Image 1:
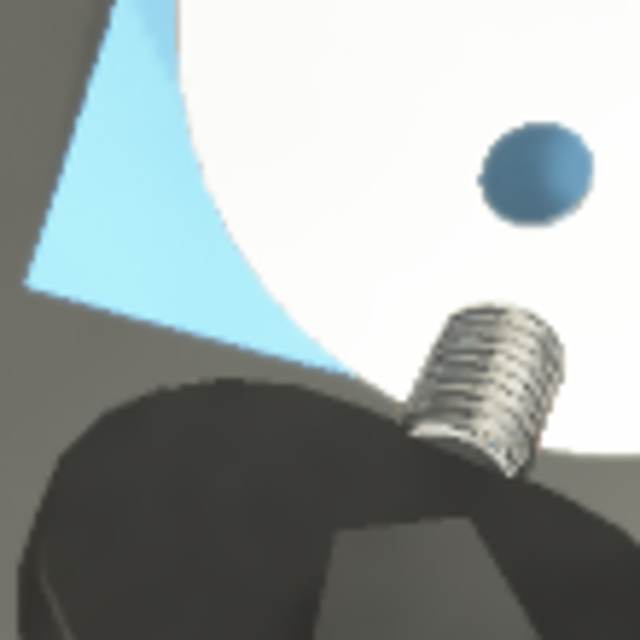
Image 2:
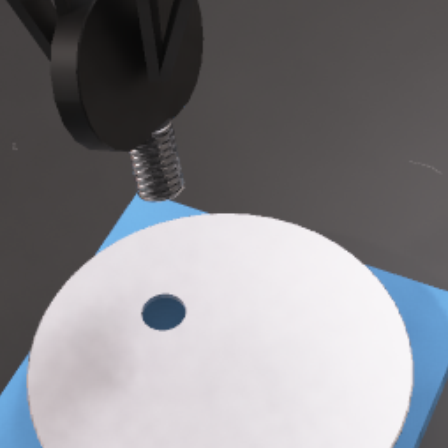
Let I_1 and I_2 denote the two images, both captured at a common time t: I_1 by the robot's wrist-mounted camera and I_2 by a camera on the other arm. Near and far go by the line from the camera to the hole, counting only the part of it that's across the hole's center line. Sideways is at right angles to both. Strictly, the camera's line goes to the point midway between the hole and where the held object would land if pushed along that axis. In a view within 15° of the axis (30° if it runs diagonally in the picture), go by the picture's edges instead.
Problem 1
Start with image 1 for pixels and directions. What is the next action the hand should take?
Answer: Swing the grasped screw's rear end 22° to the right and 3° nearer to the camera, pivoting on its tip. Move the grasped screw 6.4 mm to the right and 3.7 mm further from the camera. Then push it straight in.
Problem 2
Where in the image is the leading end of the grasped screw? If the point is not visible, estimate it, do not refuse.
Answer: x=502, y=351
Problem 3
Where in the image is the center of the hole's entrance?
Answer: x=537, y=176
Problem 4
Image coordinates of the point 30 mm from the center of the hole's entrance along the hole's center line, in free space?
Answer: x=592, y=345
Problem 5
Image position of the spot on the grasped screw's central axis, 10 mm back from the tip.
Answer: x=465, y=439
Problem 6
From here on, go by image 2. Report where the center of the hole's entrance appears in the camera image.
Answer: x=163, y=311
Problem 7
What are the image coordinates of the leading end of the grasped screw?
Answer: x=161, y=191
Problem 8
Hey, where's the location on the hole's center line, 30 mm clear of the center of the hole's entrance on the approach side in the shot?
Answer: x=149, y=228
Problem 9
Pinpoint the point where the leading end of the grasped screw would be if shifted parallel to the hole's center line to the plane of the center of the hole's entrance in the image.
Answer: x=175, y=287
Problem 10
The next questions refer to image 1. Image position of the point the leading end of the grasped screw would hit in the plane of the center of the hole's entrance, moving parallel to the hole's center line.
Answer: x=455, y=161
